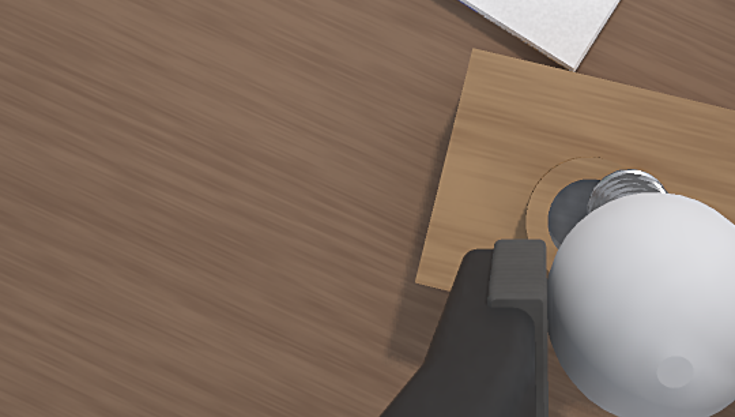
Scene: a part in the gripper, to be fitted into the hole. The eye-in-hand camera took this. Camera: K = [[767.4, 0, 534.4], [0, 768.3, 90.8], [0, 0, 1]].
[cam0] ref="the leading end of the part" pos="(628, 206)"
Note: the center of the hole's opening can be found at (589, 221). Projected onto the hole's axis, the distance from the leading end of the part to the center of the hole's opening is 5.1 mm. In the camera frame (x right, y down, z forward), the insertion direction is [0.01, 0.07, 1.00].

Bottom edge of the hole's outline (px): (590, 264)
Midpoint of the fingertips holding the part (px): (651, 297)
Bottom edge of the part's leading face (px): (627, 243)
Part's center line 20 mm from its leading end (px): (644, 263)
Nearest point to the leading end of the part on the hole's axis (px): (591, 224)
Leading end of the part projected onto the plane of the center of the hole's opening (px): (625, 204)
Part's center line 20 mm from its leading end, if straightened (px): (645, 218)
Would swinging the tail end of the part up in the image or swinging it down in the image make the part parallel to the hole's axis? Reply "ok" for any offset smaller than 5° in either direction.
Up
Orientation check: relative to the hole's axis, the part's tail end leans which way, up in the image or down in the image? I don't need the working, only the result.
Down
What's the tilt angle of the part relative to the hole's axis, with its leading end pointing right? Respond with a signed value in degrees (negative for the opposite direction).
0.0
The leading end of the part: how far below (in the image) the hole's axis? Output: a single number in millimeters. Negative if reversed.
-2.9
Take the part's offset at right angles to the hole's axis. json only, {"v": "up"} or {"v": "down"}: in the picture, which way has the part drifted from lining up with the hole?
{"v": "up"}
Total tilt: 18.8°
